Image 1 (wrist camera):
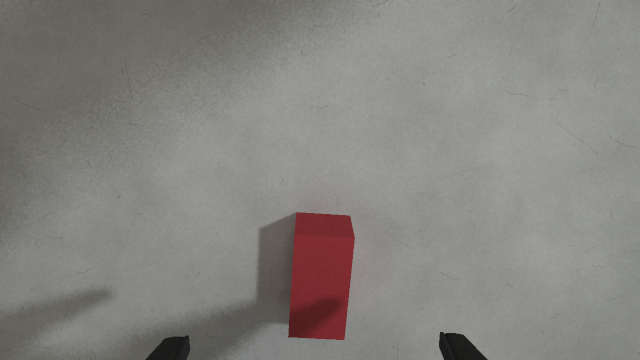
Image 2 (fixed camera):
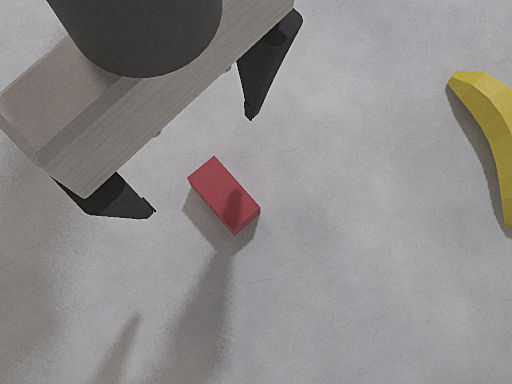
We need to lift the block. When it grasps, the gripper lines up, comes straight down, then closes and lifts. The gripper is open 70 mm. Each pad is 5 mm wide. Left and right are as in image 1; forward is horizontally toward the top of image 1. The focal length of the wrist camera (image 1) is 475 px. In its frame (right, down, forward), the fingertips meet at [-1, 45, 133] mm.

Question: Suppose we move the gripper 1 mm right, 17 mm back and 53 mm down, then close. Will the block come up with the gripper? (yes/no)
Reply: yes

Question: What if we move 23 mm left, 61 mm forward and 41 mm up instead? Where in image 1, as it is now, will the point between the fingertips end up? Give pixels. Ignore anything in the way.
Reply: [170, 175]

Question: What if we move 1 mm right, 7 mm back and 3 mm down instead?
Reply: [319, 354]
